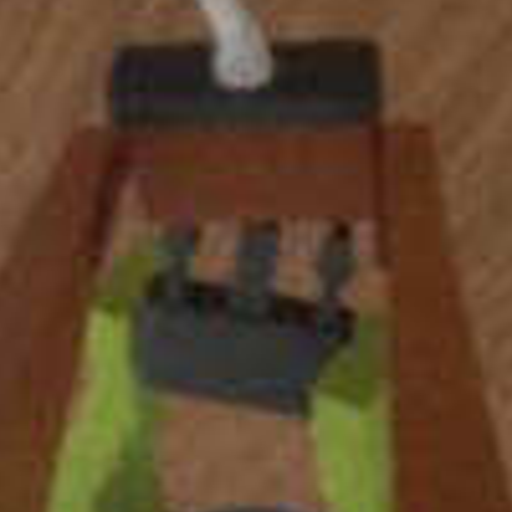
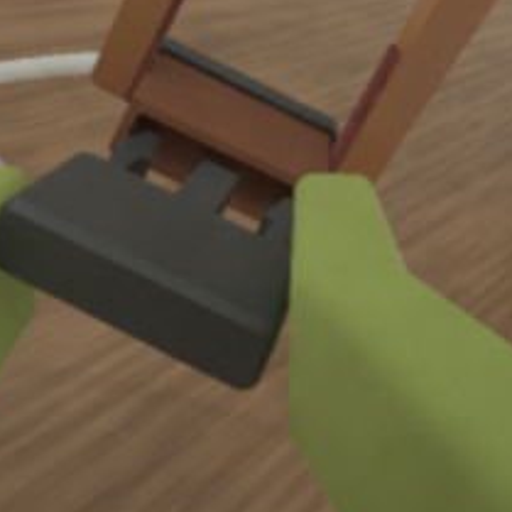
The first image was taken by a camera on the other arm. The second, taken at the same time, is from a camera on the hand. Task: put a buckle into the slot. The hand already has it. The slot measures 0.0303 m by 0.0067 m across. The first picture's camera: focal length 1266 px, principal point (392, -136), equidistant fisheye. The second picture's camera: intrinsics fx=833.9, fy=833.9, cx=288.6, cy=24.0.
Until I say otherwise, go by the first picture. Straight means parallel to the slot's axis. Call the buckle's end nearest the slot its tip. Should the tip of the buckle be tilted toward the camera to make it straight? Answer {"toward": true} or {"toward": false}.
{"toward": true}

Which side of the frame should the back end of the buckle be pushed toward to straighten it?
Right

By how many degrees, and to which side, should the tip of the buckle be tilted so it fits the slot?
11° to the left

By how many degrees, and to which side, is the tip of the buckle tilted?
11° to the right
